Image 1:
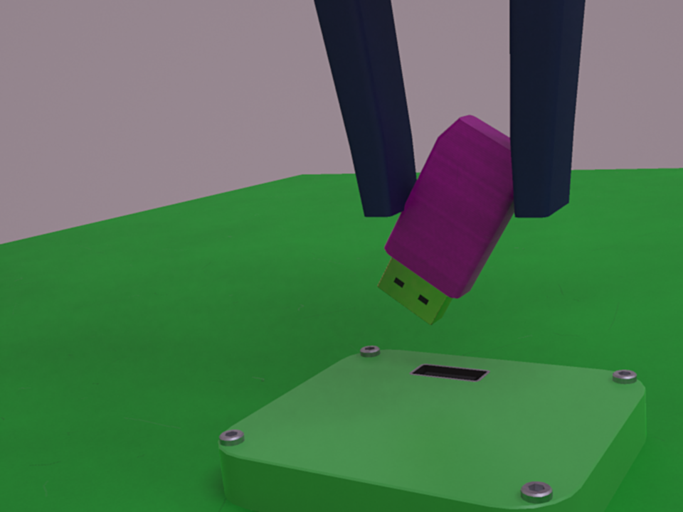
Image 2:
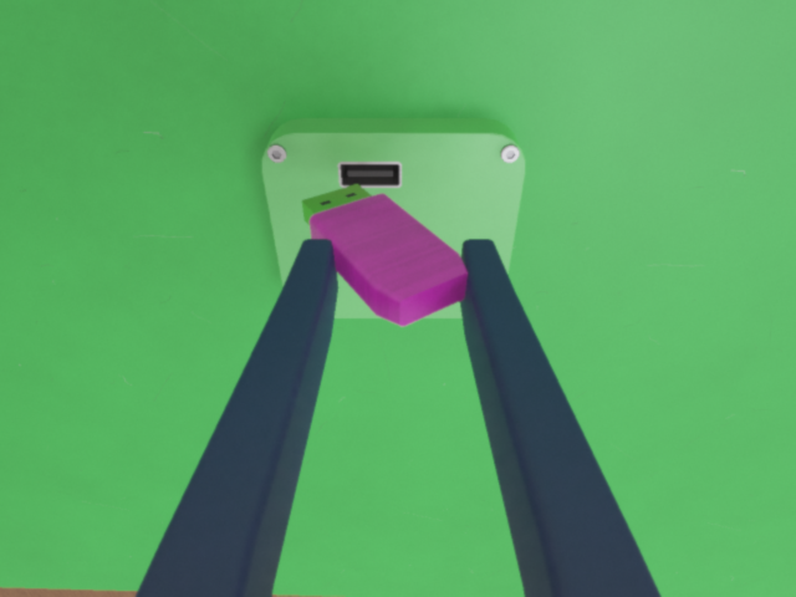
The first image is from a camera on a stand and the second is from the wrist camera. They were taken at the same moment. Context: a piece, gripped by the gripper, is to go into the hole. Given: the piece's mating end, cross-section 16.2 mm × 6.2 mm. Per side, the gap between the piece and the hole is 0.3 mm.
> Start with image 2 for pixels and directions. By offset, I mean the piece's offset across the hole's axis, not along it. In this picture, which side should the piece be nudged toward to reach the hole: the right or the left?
It should be nudged toward the right.
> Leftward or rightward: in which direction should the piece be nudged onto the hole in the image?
Rightward
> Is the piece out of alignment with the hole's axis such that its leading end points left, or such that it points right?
Left
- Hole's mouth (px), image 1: (449, 372)
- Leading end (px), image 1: (409, 302)
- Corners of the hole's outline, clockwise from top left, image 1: (411, 373), (423, 364), (488, 371), (476, 381)
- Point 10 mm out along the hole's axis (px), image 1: (446, 332)
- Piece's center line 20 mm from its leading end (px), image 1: (445, 234)
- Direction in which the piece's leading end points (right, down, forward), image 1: [-0.37, 0.80, 0.47]
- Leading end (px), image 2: (331, 201)
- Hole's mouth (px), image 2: (370, 174)
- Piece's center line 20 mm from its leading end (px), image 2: (370, 238)
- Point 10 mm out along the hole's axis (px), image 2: (368, 191)
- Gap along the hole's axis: 16.4 mm
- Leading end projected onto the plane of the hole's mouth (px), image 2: (336, 173)
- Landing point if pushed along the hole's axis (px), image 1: (414, 368)
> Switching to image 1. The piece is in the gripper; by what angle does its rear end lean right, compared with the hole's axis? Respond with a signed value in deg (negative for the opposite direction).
28
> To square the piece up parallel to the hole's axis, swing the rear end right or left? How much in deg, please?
28 degrees left
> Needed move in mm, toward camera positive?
4.8 mm
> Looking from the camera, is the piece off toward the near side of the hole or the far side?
Far side
